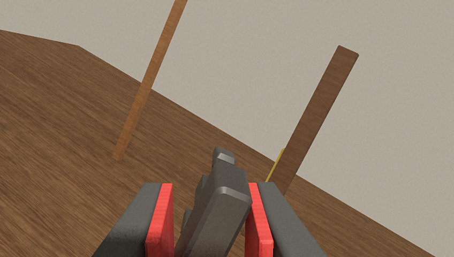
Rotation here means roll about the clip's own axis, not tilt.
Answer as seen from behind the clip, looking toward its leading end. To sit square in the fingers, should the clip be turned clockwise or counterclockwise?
counterclockwise
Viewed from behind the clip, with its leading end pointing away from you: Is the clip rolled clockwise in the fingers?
yes
